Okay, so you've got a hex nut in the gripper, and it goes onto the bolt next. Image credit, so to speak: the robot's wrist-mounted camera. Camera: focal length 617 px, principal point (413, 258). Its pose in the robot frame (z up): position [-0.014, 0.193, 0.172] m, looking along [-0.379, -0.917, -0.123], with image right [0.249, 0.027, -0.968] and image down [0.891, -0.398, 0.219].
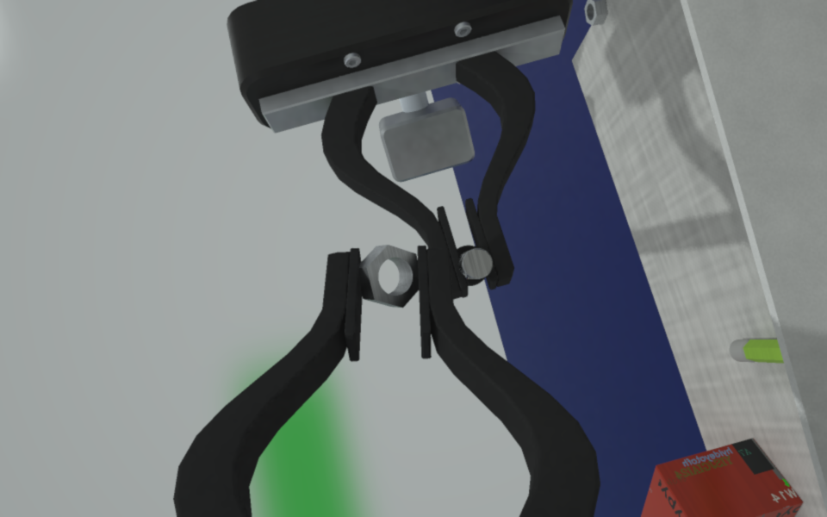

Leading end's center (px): (383, 276)
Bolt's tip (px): (477, 263)
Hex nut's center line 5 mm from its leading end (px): (392, 276)
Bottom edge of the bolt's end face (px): (477, 278)
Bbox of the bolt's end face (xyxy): [462, 248, 492, 278]
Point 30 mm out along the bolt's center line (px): (491, 260)
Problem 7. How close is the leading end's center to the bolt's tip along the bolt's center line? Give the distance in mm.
Unclear when looking along the axis: roughly 4 to 20 mm. A side view would settle it.
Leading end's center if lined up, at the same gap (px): (481, 262)
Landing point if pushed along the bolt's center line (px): (385, 276)
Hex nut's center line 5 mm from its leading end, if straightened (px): (381, 276)
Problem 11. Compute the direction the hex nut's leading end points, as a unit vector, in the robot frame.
[-0.42, -0.84, 0.35]
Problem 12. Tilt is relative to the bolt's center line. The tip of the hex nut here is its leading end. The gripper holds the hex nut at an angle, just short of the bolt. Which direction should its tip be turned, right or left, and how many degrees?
Right, 28 degrees
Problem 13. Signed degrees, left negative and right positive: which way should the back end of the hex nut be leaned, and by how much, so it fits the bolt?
-28°
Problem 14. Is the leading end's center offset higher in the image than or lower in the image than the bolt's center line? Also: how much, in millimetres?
Lower, 3.3 mm
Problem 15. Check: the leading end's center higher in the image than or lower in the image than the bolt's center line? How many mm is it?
Lower, 3.3 mm
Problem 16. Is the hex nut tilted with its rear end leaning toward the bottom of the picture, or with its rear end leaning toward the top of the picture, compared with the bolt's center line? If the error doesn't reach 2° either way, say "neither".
neither
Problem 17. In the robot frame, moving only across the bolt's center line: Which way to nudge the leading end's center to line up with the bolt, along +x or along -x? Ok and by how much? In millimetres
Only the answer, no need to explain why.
+x, 2.9 mm
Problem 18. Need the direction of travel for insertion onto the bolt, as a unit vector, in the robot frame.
[-0.35, -0.93, -0.13]
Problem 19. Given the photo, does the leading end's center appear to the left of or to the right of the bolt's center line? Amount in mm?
Left, 23.2 mm
